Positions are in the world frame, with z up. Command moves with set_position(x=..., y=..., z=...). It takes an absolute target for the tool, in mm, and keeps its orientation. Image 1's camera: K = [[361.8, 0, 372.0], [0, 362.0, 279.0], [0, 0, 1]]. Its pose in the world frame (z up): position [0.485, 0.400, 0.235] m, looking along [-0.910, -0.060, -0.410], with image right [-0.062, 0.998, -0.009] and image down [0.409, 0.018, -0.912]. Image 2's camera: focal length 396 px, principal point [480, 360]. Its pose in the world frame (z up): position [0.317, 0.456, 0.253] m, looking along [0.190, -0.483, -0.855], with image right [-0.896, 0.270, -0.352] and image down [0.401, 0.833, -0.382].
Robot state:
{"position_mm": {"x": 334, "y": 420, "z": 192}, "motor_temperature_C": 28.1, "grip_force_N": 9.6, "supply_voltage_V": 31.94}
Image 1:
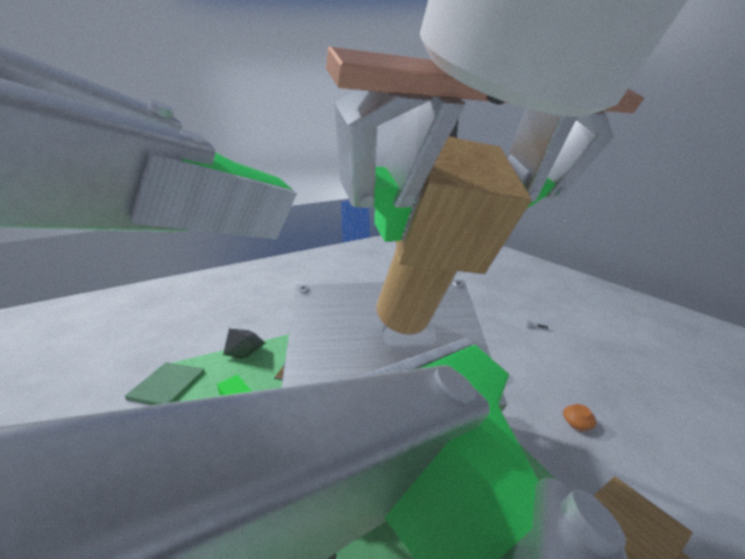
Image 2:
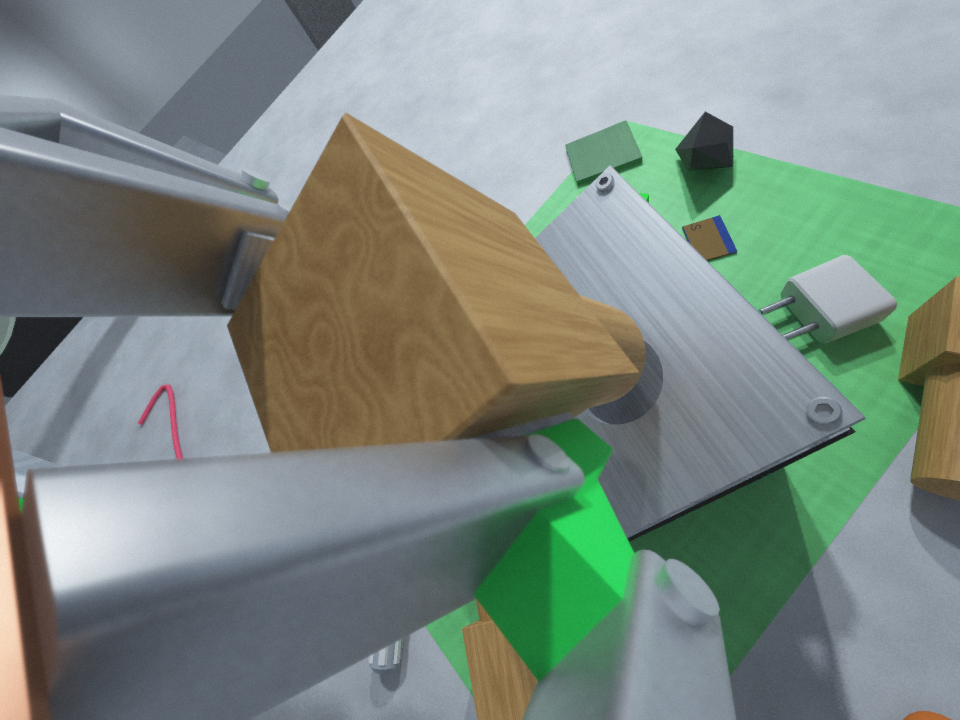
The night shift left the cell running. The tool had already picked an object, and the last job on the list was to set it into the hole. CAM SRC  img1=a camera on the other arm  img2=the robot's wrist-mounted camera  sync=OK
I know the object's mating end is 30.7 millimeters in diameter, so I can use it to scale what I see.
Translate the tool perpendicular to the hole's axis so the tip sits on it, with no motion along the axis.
set_position(x=336, y=424, z=191)

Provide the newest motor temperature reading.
28.1 C
